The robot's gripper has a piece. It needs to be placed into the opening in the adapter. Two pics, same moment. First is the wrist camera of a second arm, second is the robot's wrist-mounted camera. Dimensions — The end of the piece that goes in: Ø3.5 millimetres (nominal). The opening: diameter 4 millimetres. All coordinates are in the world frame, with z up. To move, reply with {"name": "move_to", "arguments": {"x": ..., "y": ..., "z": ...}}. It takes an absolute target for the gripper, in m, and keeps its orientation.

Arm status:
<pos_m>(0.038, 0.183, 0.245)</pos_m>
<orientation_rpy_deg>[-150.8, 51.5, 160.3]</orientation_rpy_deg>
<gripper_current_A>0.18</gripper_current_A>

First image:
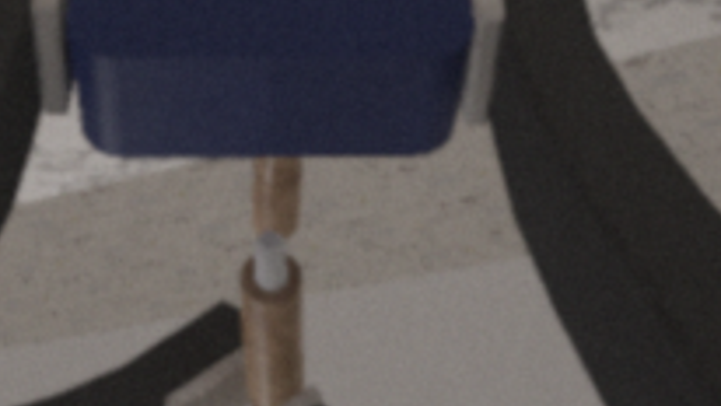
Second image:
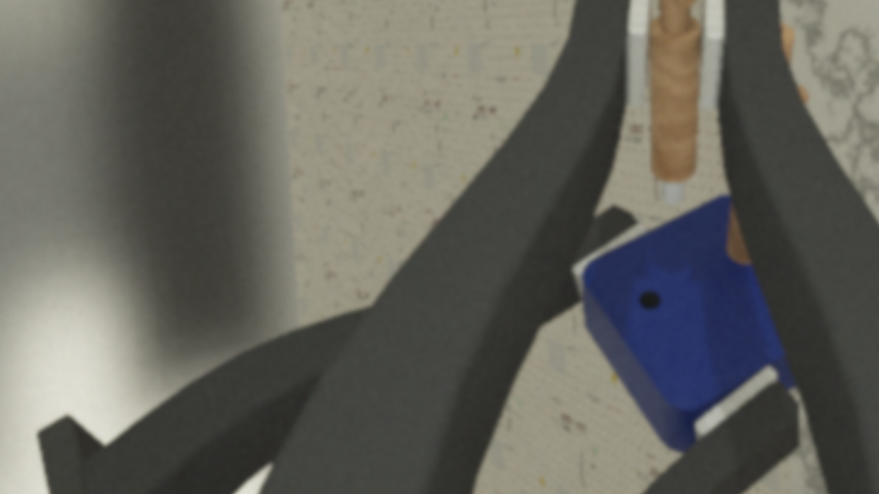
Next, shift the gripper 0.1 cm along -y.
{"name": "move_to", "arguments": {"x": 0.038, "y": 0.182, "z": 0.245}}
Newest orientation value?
[-150.8, 51.5, 160.3]
